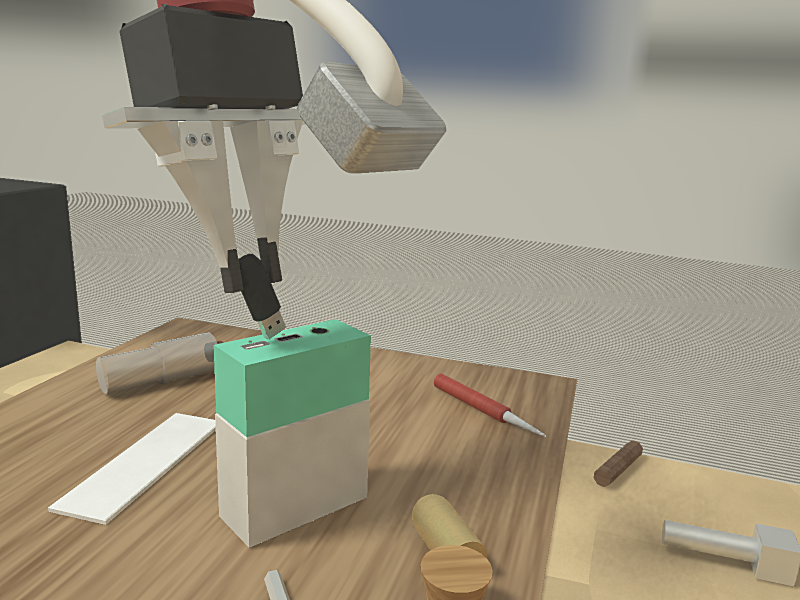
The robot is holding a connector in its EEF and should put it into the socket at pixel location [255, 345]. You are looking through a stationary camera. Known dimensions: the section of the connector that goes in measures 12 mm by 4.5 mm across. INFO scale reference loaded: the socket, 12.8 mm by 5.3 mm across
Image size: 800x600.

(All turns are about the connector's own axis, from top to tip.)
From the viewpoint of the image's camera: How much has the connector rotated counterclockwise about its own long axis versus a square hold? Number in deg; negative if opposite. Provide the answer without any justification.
-9.3
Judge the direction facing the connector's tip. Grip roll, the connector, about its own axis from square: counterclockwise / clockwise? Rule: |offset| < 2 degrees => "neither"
counterclockwise
